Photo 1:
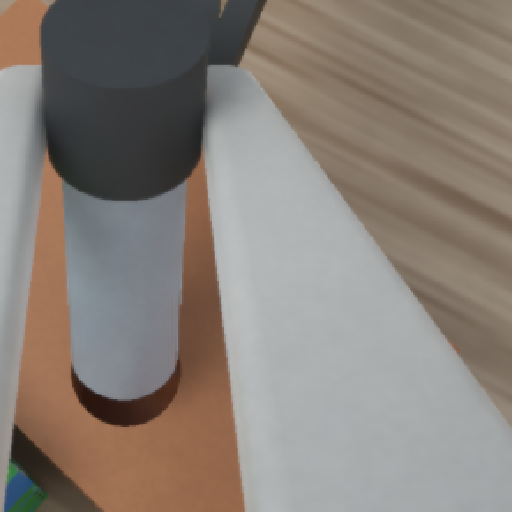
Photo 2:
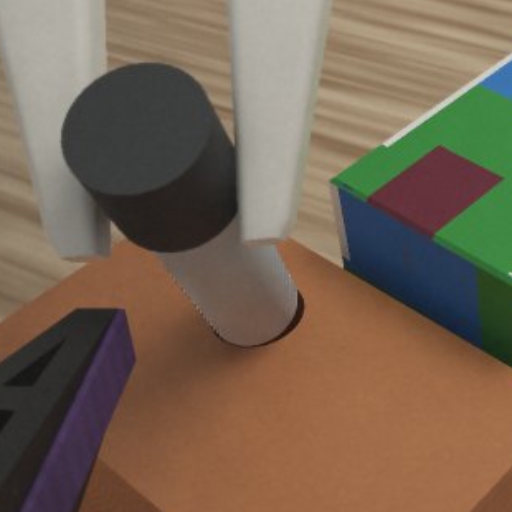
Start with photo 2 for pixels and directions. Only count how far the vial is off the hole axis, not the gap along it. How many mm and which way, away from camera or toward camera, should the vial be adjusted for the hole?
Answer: 0.9 mm away from the camera.

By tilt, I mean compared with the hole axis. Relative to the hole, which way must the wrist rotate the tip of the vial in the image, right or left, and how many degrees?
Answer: Left, 8 degrees

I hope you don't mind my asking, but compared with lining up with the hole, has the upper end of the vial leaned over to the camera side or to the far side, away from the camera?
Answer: Camera side

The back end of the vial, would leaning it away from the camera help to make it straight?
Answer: Yes

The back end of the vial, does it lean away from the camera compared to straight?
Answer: No
